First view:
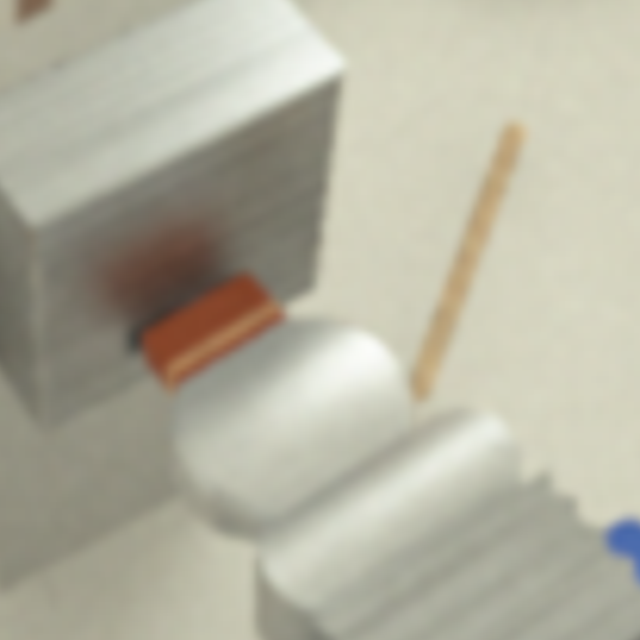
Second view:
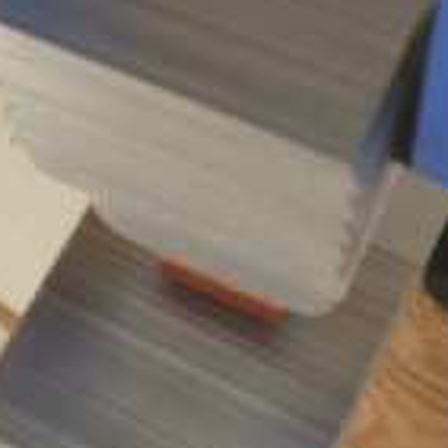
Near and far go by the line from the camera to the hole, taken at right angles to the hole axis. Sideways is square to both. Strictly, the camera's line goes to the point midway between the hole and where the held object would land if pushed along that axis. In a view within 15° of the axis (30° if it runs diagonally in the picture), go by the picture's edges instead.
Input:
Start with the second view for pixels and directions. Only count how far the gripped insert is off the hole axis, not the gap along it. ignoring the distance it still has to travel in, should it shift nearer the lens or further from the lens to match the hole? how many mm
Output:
further from the lens, 2.5 mm
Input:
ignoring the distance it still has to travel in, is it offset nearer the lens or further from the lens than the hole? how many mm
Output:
nearer the lens, 2.5 mm
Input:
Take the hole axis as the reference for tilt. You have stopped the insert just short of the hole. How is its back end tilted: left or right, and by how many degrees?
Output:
Left, 2°
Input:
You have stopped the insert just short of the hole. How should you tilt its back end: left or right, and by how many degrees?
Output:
Right, 2°
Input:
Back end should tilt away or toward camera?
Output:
toward
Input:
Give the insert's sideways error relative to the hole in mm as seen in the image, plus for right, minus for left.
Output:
-1.0 mm
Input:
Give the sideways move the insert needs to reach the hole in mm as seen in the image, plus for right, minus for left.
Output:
+1.0 mm
